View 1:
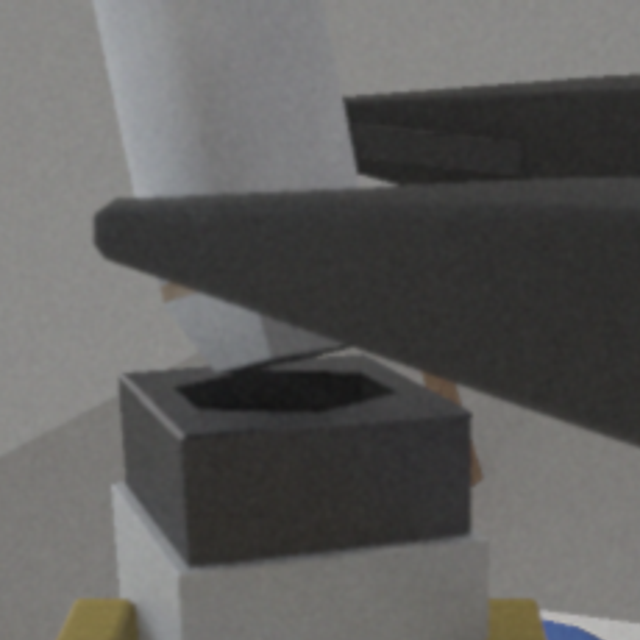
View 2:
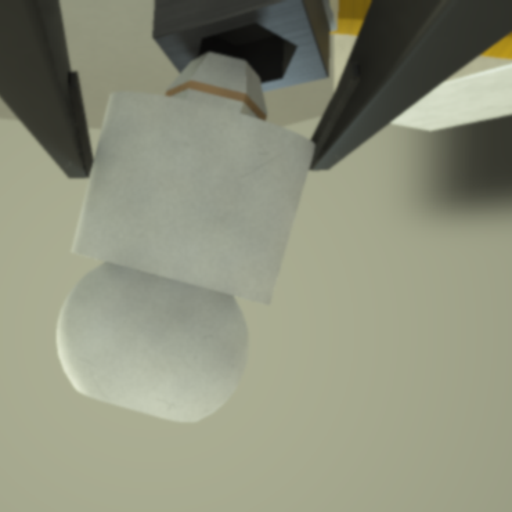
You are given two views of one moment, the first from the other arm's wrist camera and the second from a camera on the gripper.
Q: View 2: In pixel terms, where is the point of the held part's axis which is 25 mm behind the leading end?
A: [198, 170]
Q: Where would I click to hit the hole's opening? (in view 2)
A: [244, 59]
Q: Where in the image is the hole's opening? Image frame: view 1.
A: [283, 389]
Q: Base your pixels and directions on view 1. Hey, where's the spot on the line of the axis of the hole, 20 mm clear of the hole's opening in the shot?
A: [277, 203]
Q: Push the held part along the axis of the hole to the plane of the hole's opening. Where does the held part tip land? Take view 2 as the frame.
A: [225, 59]
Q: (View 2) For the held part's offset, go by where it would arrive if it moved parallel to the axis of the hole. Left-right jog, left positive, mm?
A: -4.4 mm
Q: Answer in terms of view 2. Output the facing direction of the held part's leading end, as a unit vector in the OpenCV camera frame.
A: [0.26, -0.96, -0.10]
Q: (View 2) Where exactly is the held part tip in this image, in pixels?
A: [225, 69]
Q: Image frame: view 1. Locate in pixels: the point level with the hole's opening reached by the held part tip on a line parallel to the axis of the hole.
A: [287, 381]
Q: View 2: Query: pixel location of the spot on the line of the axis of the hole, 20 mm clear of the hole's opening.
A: [240, 137]
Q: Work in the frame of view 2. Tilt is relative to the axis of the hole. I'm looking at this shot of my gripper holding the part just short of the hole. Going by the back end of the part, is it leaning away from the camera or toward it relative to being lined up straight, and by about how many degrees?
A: Away from the camera, 11.2°
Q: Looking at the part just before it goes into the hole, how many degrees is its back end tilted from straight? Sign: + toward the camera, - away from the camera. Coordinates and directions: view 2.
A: -11.2°
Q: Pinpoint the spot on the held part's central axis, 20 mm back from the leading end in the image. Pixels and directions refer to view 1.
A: [250, 180]
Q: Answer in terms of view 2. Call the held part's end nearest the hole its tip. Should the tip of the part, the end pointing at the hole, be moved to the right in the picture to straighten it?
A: No
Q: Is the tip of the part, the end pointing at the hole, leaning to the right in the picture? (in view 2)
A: Yes
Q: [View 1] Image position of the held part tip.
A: [286, 359]
